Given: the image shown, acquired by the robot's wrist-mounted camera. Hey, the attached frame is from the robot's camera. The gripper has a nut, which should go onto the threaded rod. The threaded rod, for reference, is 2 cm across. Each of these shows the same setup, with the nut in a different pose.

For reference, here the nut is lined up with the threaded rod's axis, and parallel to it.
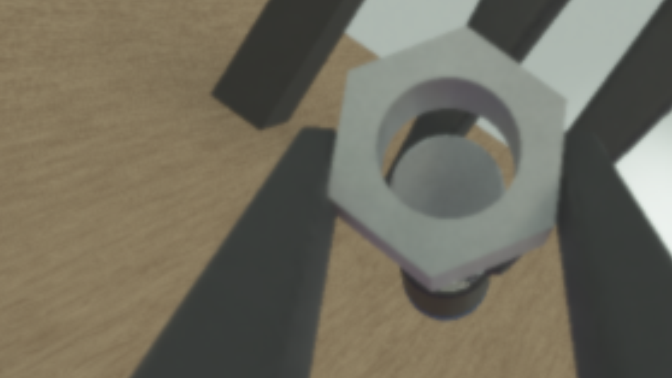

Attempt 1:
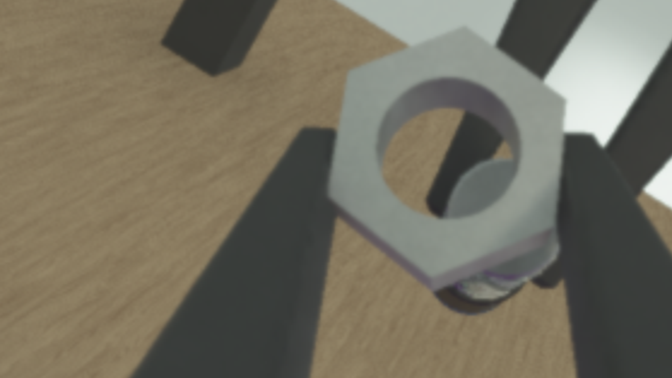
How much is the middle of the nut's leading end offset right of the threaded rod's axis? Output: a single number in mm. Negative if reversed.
-9.7

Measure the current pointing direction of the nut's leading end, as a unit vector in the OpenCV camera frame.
[0.02, 0.35, 0.94]

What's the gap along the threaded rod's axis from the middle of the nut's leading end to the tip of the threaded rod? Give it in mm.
Hard to tell from nearly end-on: probably 0 to 19 mm. A side view would help.

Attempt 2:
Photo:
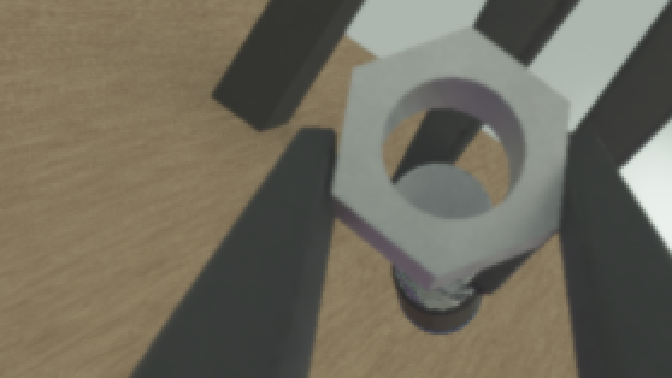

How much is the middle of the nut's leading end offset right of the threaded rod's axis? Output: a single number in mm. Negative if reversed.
0.8

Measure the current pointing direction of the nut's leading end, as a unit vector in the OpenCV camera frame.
[-0.07, 0.35, 0.94]

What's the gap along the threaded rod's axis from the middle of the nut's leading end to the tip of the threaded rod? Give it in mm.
Hard to tell from nearly end-on: probably 17 to 39 mm. A side view would help.

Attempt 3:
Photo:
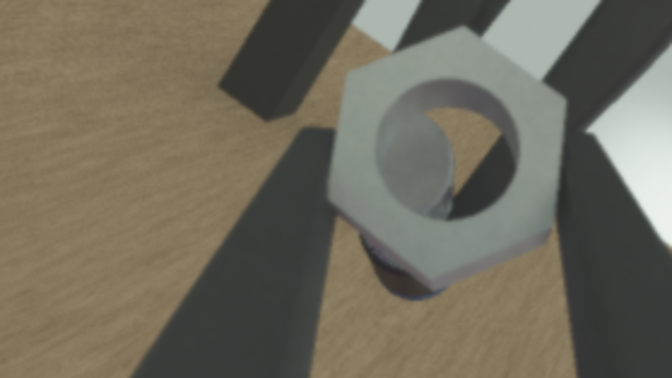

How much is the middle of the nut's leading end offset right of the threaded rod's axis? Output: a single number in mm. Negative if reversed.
8.9

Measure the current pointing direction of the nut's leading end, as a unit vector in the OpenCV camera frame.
[0.04, 0.33, 0.94]

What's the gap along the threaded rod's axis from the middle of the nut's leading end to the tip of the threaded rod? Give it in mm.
Hard to tell from nearly end-on: probably 2 to 23 mm. A side view would help.

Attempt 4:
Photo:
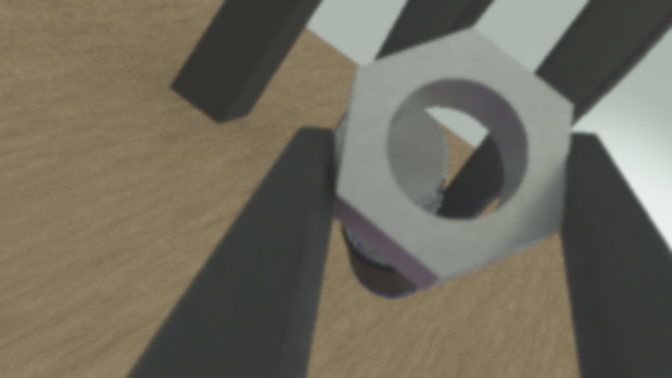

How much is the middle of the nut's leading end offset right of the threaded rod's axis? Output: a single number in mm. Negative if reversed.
7.9

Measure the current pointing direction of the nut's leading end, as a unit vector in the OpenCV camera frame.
[-0.14, 0.33, 0.93]

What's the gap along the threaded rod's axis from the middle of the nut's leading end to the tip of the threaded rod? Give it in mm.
Hard to tell from nearly end-on: probably 0 to 20 mm. A side view would help.
